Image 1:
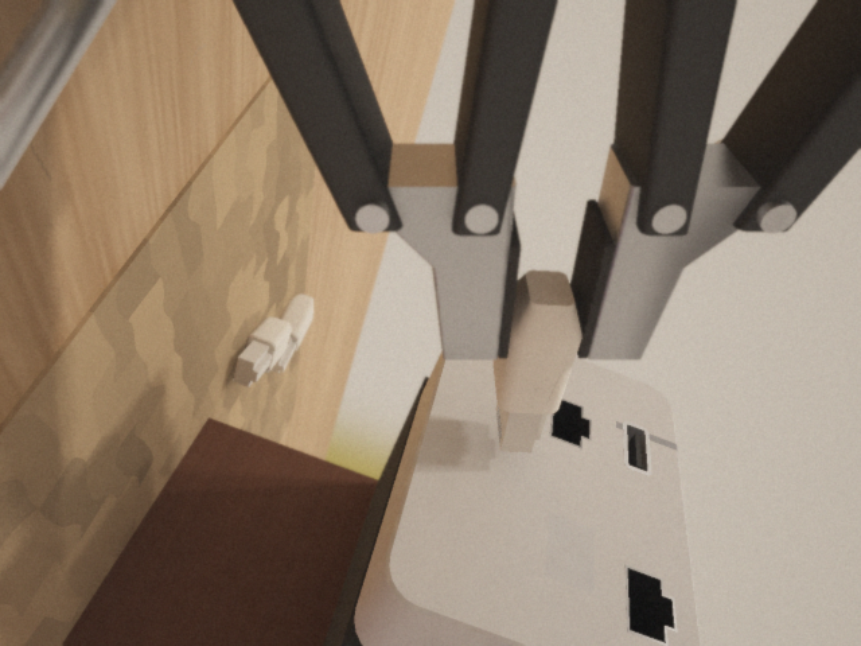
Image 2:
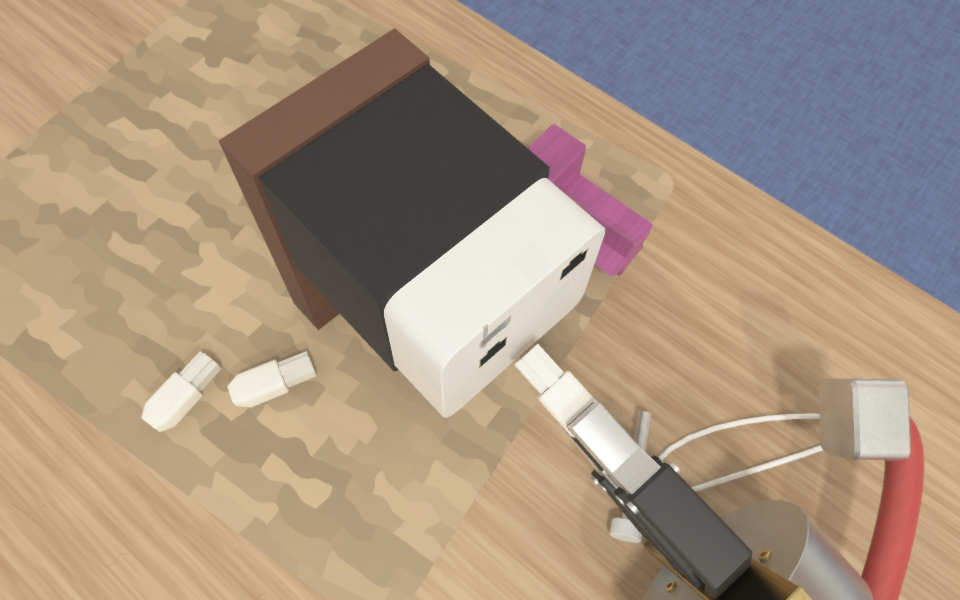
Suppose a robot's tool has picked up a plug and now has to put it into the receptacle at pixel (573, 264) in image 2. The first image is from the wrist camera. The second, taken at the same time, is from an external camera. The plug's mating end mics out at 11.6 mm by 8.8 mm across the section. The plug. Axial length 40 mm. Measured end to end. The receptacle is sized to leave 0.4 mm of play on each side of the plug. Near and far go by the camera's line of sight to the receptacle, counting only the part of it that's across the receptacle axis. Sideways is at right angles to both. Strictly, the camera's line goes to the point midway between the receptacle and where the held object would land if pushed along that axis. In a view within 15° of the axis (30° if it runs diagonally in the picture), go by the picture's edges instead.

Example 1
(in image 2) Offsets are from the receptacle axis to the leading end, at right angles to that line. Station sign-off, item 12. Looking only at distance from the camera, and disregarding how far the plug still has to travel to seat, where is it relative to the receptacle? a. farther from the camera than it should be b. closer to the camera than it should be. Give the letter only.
a
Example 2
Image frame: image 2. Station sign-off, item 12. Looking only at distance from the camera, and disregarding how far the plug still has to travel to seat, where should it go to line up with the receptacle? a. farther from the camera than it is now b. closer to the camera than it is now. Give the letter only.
b
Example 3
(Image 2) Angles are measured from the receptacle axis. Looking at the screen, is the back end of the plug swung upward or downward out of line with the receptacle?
downward
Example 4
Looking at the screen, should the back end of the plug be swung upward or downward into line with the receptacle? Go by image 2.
upward
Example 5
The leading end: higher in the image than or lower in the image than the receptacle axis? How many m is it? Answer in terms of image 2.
0.036 m lower
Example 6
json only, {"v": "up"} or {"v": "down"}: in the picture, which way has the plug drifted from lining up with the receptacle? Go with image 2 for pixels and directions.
{"v": "down"}
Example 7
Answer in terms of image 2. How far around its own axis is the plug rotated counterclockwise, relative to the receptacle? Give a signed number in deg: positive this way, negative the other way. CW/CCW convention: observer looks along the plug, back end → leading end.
13
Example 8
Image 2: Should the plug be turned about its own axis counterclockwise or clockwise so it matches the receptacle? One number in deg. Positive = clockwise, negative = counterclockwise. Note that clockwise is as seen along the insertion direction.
13
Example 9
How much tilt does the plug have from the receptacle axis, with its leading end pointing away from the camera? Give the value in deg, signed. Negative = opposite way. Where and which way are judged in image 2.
-12
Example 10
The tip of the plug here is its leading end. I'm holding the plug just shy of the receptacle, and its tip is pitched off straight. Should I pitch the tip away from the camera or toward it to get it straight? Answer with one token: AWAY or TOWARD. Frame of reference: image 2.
AWAY
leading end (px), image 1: [512, 430]
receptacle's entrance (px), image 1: [645, 604]
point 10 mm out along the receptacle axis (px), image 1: [674, 584]
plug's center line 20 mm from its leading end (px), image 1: [528, 368]
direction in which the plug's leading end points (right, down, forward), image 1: [-0.06, 0.73, 0.68]
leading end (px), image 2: [525, 354]
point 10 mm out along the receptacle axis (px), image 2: [594, 283]
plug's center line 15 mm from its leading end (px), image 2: [552, 384]
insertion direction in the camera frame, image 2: [-0.68, -0.66, 0.31]
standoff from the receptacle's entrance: 0.005 m
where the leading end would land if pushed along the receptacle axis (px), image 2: [516, 345]
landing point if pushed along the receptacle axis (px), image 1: [504, 443]
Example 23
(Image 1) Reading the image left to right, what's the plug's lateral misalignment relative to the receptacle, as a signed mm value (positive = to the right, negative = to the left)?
-41 mm
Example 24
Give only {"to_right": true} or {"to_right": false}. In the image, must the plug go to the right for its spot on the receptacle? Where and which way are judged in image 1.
{"to_right": true}
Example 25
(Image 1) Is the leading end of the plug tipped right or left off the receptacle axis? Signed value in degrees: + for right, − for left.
11
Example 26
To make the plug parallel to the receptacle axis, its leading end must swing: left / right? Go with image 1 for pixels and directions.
left
